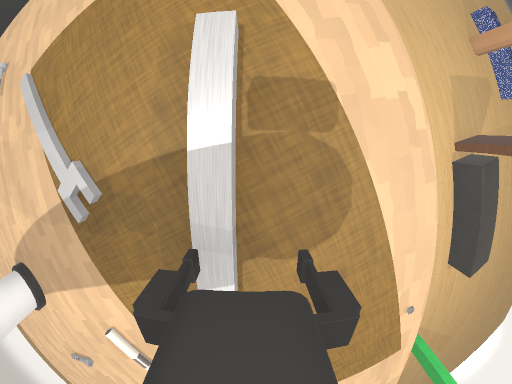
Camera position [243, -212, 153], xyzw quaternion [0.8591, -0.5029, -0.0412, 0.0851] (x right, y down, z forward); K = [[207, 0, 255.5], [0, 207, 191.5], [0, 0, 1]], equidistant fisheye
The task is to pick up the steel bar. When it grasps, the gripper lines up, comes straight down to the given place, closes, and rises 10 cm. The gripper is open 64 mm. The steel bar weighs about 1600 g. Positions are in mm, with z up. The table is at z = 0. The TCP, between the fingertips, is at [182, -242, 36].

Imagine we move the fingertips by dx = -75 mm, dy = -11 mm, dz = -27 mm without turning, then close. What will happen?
It swings in the fingers, since they grip too far from its center of mass.

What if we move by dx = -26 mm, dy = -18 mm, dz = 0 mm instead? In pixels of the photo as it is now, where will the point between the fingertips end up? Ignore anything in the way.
[252, 298]

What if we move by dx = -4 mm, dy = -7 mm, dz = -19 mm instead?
[254, 257]
